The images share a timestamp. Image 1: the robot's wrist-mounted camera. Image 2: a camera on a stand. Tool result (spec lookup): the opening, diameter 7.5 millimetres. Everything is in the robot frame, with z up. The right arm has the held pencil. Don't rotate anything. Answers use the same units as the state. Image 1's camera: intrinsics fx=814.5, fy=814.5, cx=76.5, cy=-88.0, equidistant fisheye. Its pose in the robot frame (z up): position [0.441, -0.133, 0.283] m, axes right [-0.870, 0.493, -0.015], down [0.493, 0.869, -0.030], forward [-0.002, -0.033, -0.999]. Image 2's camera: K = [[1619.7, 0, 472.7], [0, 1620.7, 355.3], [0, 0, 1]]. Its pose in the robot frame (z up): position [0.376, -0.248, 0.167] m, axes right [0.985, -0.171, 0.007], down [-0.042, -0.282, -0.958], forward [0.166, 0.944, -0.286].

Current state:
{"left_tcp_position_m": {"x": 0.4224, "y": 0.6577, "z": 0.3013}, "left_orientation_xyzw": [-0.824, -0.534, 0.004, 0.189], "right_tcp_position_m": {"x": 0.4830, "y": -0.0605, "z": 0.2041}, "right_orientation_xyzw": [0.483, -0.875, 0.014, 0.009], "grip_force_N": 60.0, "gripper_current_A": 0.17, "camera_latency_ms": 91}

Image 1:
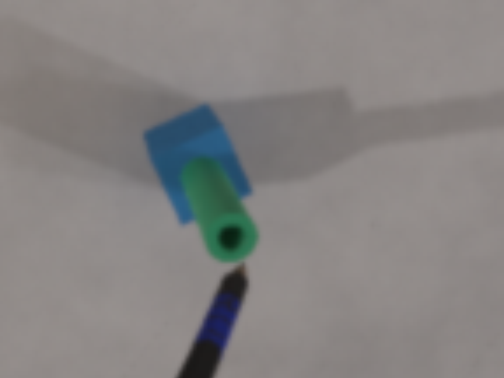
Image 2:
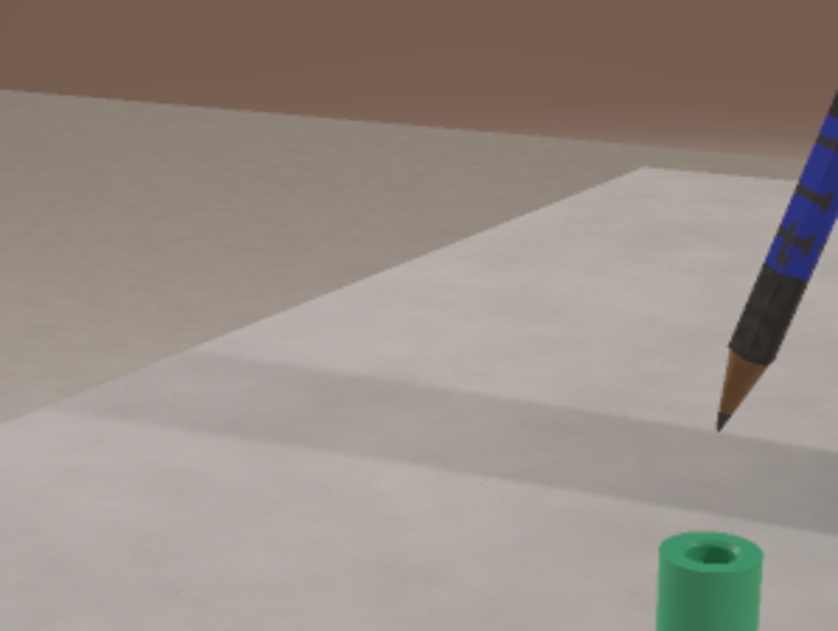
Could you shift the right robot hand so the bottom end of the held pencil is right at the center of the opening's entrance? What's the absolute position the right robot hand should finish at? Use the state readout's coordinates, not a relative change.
{"x": 0.4830, "y": -0.0603, "z": 0.1857}

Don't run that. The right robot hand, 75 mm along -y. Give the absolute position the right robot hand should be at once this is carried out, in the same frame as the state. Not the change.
{"x": 0.4830, "y": -0.1355, "z": 0.2041}
